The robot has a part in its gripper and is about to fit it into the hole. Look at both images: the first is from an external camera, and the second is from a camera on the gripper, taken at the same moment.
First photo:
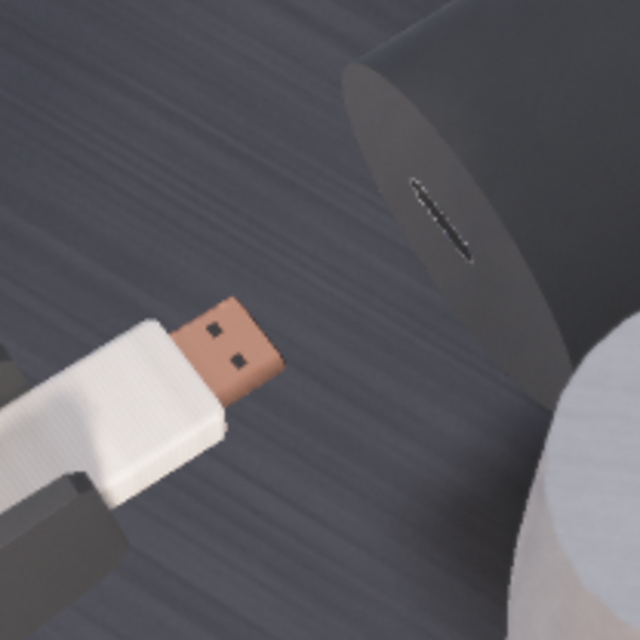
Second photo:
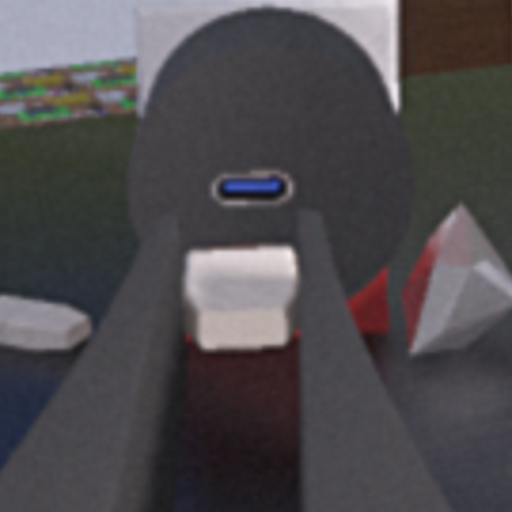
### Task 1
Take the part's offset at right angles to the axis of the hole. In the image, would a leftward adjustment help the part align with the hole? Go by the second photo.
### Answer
No
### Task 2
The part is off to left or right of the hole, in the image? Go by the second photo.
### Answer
Left
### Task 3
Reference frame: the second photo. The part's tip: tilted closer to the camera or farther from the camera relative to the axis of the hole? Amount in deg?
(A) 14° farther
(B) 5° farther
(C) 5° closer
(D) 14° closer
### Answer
B
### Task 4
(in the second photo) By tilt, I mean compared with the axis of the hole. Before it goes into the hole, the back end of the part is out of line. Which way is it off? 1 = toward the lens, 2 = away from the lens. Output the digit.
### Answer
1
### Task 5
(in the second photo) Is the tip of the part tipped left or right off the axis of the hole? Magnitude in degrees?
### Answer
1° left
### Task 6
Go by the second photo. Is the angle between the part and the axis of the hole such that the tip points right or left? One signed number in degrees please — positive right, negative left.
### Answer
-1
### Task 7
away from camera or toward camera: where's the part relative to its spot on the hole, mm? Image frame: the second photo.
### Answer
away from camera, 2.5 mm
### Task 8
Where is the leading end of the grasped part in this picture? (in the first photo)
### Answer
(260, 331)
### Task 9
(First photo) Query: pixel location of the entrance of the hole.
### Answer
(442, 220)
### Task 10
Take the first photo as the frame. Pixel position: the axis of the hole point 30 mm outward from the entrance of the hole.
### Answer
(141, 413)
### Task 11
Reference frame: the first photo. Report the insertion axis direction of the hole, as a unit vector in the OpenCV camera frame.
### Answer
[0.79, -0.49, 0.37]
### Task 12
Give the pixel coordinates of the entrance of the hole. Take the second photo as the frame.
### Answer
(252, 188)
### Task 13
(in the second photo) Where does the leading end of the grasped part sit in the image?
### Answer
(239, 255)
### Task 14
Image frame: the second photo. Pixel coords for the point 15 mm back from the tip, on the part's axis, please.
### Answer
(241, 291)
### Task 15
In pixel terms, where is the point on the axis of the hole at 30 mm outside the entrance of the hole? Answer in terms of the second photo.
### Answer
(251, 271)
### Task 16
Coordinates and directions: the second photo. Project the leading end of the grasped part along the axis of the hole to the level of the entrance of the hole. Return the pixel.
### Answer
(241, 207)
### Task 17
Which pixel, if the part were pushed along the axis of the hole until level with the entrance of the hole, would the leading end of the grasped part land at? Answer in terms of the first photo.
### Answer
(433, 220)
